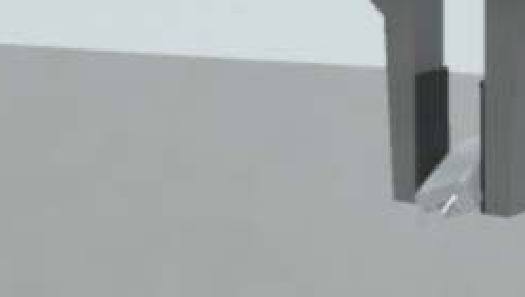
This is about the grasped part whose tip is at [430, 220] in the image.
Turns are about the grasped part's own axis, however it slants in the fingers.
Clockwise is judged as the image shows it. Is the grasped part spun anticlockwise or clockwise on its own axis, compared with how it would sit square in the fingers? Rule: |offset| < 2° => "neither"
anticlockwise
